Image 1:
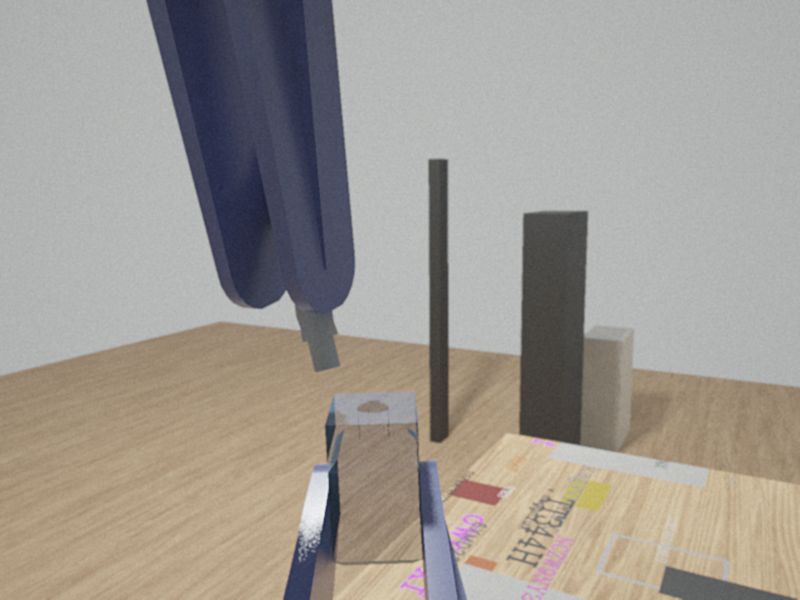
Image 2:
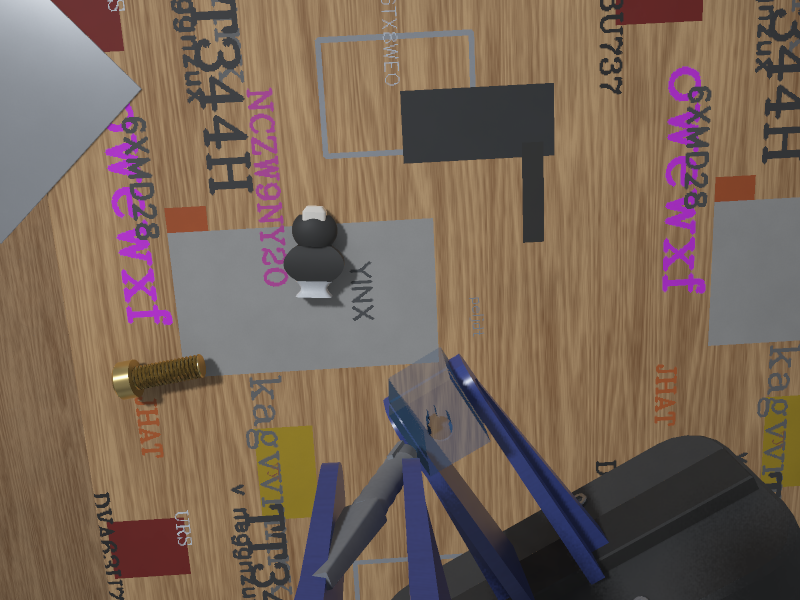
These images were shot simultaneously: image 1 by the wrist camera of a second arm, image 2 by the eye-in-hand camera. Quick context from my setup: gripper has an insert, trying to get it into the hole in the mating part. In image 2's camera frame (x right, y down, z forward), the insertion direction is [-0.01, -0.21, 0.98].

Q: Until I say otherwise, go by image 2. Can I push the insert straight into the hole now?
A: No. Swing the insert's tail end 16 degrees right and 6 degrees away from the camera, pivoting on its tip. Twist it 9 degrees counterclockwise, as seen from its tail end. Move the insert 8 mm right and 2 mm toward the camera. Then push it straight in.
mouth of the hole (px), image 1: (372, 407)
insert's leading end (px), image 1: (327, 369)
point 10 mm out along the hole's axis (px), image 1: (370, 355)
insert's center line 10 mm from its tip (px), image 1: (315, 317)
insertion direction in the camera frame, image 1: [0.04, 0.99, 0.16]
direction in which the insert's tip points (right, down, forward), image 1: [0.24, 0.97, -0.05]
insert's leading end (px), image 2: (406, 454)
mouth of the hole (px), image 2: (440, 428)
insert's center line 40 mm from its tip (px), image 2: (343, 545)
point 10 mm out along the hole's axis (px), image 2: (444, 447)
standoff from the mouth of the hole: 7 mm
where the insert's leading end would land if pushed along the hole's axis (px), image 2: (405, 440)
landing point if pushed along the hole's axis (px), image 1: (329, 405)
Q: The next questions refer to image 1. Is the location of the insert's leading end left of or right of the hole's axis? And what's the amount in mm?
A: left, 8 mm
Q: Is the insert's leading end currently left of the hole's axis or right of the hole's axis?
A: left
